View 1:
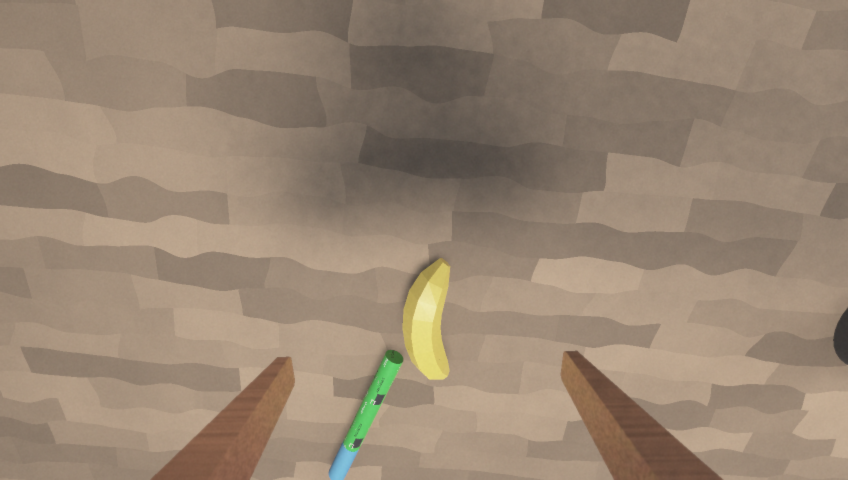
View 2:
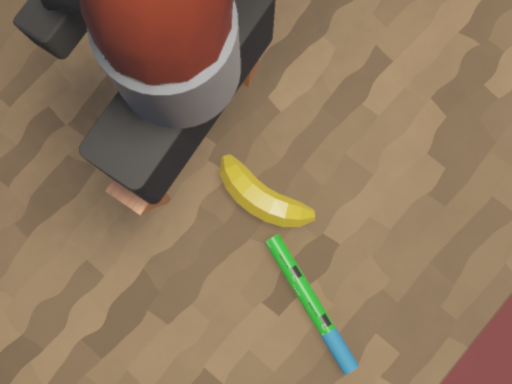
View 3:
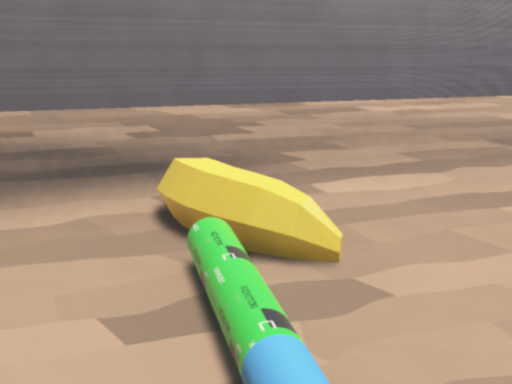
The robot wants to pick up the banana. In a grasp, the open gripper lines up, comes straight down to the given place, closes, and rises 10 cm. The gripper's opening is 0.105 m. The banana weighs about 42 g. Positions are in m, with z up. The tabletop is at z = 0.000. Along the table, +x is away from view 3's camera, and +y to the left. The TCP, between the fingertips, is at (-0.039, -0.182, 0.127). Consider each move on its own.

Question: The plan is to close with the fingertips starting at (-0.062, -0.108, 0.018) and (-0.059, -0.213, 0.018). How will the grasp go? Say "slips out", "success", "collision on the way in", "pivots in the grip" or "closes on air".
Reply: slips out

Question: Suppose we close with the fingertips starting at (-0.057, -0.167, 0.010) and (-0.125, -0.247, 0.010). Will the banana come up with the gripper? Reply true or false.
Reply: false

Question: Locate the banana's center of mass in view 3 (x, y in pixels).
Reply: (225, 202)
